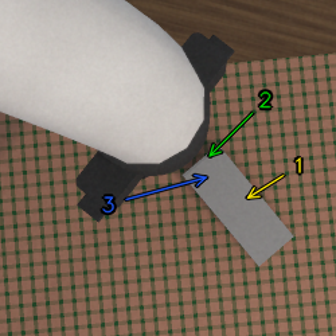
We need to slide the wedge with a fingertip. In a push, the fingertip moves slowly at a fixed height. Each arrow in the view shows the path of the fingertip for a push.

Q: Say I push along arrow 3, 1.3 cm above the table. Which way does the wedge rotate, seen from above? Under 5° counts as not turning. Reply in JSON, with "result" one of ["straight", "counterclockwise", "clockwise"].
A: {"result": "clockwise"}
